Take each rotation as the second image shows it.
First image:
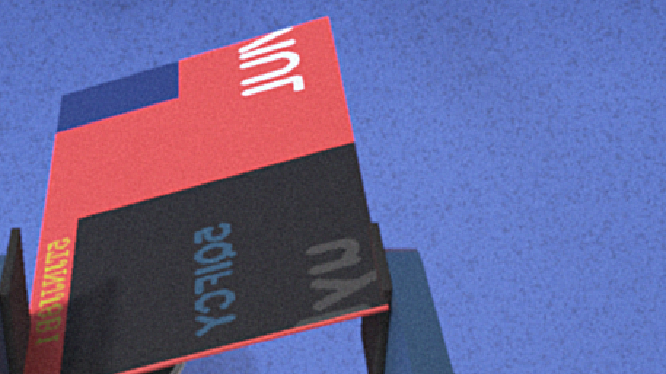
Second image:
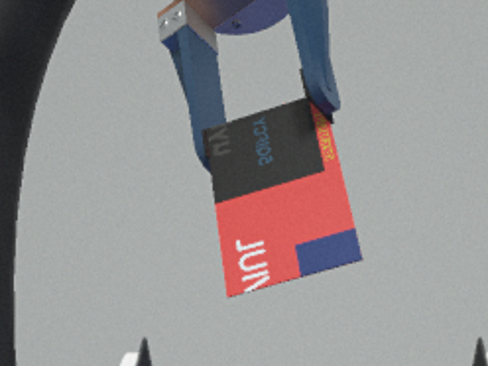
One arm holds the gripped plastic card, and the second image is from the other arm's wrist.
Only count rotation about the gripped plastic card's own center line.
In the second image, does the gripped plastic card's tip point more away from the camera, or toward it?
Toward

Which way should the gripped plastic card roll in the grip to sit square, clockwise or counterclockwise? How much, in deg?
Counterclockwise, 18 degrees
